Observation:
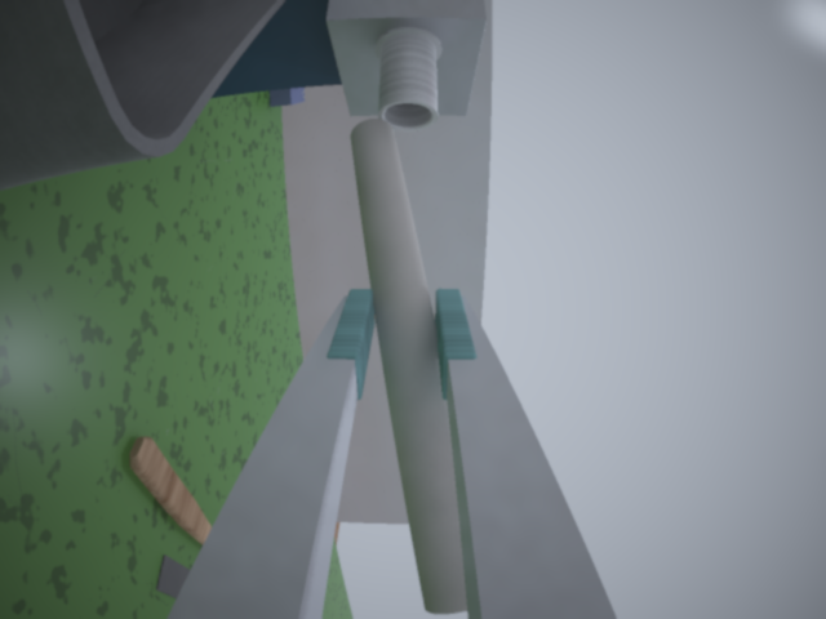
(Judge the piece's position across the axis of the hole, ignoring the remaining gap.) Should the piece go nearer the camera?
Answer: Yes

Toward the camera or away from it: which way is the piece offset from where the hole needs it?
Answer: Away

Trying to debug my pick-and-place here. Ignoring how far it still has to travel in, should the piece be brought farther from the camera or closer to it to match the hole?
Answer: Closer

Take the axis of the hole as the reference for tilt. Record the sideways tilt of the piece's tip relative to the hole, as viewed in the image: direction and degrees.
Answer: Left, 8.7°

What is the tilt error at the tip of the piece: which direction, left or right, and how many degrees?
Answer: Left, 8.7°

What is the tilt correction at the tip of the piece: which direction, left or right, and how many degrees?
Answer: Right, 8.7°

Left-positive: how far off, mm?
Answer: 11.4 mm

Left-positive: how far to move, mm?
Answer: -11.4 mm

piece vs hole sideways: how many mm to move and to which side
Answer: 11.4 mm, right

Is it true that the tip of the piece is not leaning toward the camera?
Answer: Yes

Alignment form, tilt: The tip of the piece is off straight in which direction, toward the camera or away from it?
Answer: The tip is off straight by 19.3° away from the camera.
